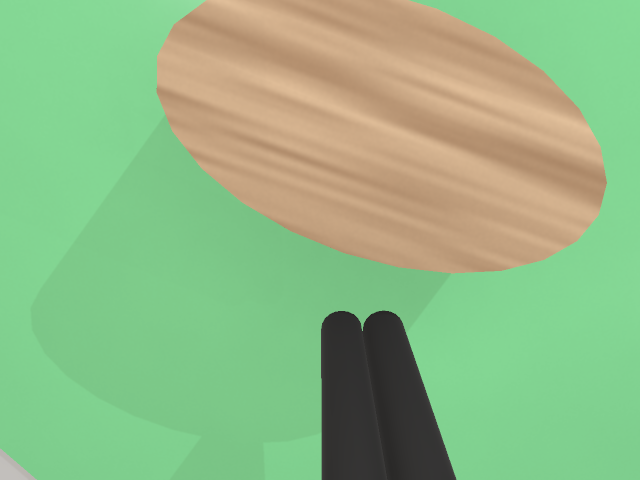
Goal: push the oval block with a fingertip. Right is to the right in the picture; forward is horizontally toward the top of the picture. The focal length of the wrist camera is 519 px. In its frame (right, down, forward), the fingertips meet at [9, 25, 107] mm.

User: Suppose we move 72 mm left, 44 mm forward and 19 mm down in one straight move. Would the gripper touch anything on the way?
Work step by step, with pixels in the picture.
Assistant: Path of the gripper's tip: [361, 361] to [25, 134]
Height above the table: 27 mm to 9 mm
Nothing is in the way.
Answer: No.

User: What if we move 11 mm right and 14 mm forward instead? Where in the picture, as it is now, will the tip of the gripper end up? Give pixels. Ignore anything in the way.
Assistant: [417, 298]
